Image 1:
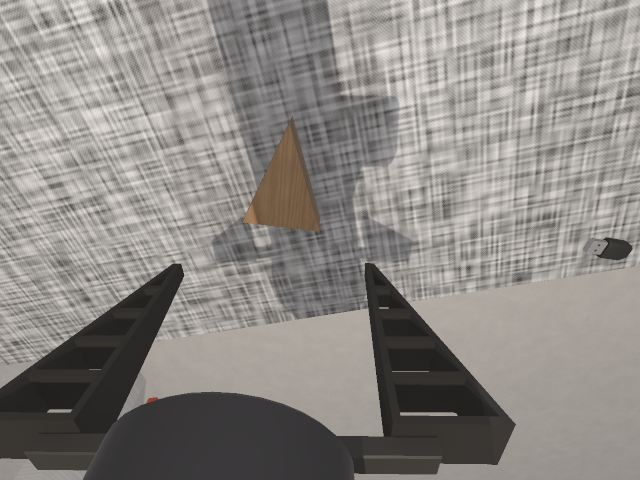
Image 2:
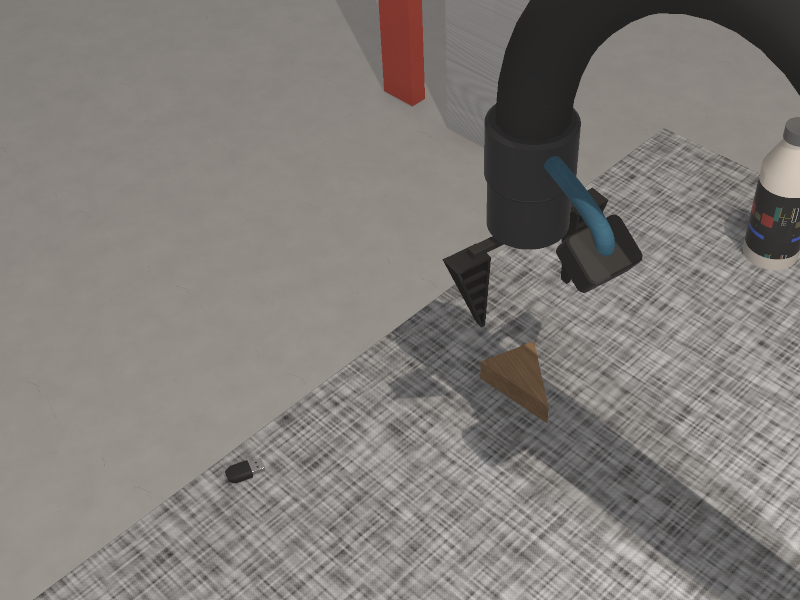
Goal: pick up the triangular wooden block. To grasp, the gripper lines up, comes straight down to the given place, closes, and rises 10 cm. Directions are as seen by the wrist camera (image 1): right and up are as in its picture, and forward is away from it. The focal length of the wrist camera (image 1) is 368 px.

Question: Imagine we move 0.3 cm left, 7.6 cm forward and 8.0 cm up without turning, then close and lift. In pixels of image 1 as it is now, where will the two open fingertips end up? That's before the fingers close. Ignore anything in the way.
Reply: (218, 144) and (346, 143)

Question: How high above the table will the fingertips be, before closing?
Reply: 1.3 cm

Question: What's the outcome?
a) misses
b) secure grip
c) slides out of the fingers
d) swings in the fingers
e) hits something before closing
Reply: b

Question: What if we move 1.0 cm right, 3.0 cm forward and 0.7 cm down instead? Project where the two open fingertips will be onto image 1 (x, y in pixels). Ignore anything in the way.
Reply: (219, 277) and (375, 277)

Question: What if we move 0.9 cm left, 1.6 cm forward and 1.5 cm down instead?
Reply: (176, 294) and (343, 295)

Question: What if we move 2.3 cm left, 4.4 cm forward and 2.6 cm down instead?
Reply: (171, 307) and (316, 307)

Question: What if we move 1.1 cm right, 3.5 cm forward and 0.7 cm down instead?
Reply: (224, 276) and (377, 275)

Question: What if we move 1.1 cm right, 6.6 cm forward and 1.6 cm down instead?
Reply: (236, 286) and (369, 286)

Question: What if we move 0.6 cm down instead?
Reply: (182, 282) and (364, 282)

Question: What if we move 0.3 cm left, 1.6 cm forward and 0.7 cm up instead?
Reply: (188, 254) and (355, 254)

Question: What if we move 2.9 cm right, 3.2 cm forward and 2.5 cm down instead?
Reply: (255, 308) and (410, 308)
